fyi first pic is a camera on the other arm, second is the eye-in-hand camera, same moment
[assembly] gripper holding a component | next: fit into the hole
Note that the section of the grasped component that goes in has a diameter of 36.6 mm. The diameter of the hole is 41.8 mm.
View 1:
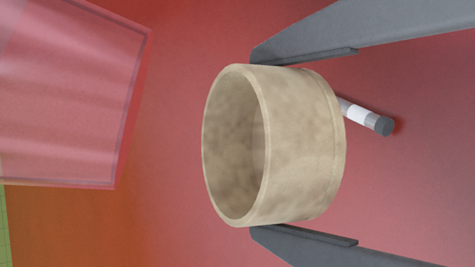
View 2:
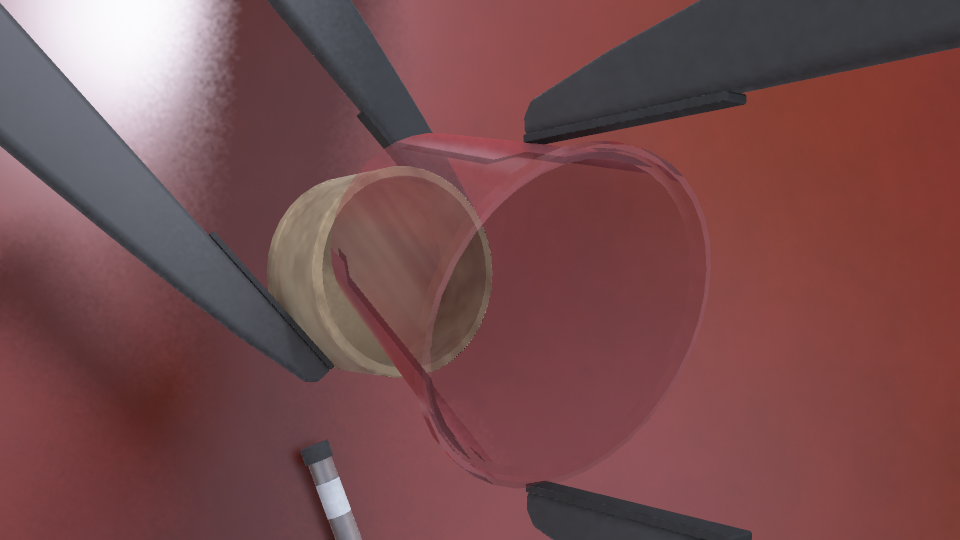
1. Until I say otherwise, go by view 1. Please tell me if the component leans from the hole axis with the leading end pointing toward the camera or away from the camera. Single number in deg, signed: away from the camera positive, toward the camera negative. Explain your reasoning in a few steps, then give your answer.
If it were straight, the component would be seen about 77° from end-on
It's seen about 93° from end-on
Its tail end leans 93 - 77 = 16° away from the camera, so its leading end points toward the camera
Final answer: -16
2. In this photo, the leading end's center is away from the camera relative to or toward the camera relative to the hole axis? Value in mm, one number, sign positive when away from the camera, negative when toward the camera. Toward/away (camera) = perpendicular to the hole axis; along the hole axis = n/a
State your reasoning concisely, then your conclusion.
View 1: leading end at (134, 110), hole at (229, 145)
View 2: leading end at (423, 233), hole at (409, 271)
Let g be the gap along the axis, d the offset away from view 1's camera, and s the offset downward in view 1
s ≈ -8.7 mm
In view 1 it looks 21.4 mm out along the axis: 0.91 g + 0.41 d + 0.02 s = 21.4
In view 2 it looks -6.8 mm across the axis (down is positive): 0.8 d - 0.6 s = -6.8
Solving: g = 30.5 mm, d = -15.0 mm
Final answer: -15.0
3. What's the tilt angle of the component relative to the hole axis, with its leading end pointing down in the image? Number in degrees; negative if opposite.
13
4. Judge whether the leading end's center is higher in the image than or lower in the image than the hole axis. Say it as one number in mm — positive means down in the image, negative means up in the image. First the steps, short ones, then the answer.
Leading end at (134, 110), hole at (229, 145)
Gap along the axis ≈ 30.4 mm
Pushed straight in, it lands at (254, 112)
Its miss has a component of 32.4 px up in the image
Scale that way ≈ 3.72 px/mm
Offset = 32.4 / 3.72 = 8.7 mm
Final answer: -8.7
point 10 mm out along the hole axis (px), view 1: (196, 145)
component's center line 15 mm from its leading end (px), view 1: (66, 94)
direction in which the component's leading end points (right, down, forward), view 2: [-0.56, -0.33, 0.76]
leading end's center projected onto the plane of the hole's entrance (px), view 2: (342, 241)
